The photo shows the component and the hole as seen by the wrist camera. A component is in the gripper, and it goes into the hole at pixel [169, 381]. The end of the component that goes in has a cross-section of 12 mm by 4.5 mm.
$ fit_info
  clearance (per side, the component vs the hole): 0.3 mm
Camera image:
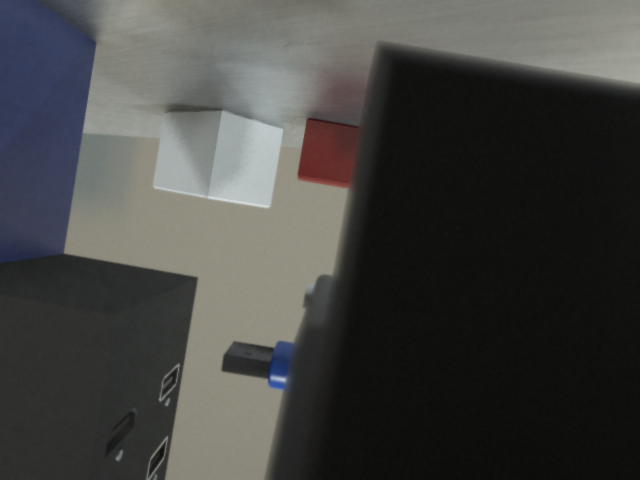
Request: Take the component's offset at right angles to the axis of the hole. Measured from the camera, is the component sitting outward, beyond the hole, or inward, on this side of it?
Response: Inward
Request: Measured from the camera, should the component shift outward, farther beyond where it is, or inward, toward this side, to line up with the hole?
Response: Outward
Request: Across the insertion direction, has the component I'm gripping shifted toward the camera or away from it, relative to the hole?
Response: It has shifted toward the camera.
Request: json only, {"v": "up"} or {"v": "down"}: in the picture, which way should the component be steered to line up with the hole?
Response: {"v": "down"}
